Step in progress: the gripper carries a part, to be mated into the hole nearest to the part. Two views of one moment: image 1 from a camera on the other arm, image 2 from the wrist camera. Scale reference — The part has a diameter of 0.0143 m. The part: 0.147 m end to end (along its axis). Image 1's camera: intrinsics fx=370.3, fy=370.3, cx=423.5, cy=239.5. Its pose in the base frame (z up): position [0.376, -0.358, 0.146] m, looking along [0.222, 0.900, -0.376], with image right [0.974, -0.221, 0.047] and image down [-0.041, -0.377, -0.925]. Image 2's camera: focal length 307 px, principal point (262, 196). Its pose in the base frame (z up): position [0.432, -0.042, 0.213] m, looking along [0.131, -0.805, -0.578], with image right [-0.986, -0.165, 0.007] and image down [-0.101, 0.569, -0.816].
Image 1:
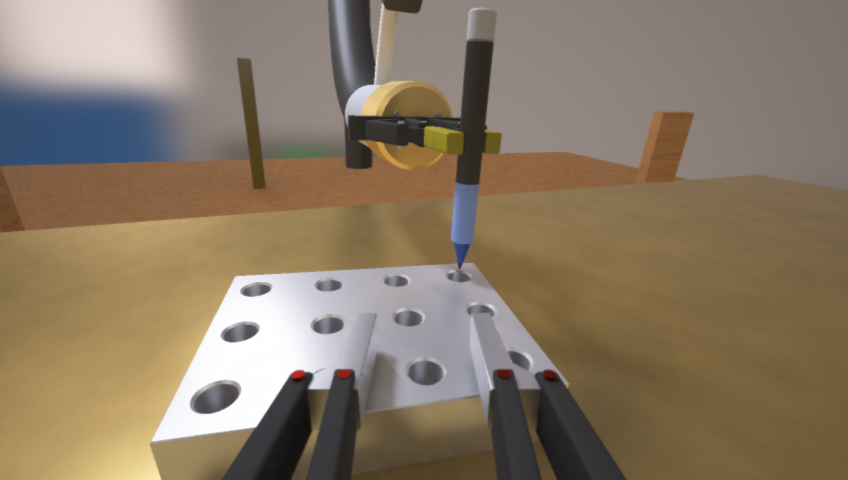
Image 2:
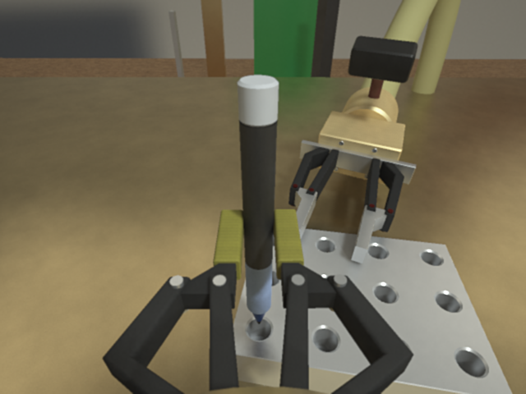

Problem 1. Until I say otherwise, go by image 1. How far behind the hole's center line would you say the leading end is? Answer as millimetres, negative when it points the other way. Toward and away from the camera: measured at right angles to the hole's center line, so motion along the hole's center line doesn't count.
0
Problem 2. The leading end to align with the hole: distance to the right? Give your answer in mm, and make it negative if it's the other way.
0
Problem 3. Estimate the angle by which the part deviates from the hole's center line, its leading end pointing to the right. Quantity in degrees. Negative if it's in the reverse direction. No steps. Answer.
0
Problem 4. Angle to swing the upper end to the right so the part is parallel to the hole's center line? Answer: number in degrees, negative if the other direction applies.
0
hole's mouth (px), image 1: (458, 275)
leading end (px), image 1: (459, 268)
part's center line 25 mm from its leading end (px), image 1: (462, 232)
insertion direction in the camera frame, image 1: [-0.05, 0.93, 0.38]
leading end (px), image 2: (259, 323)
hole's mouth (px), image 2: (259, 328)
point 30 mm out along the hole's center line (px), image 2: (259, 298)
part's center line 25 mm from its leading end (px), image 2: (258, 298)
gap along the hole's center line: 5 mm
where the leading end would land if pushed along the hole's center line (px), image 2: (259, 328)
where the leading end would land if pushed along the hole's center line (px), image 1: (458, 275)
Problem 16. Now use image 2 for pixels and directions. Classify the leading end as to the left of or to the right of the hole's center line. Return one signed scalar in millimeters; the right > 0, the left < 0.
0
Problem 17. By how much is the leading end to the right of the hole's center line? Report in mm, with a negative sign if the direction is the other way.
0
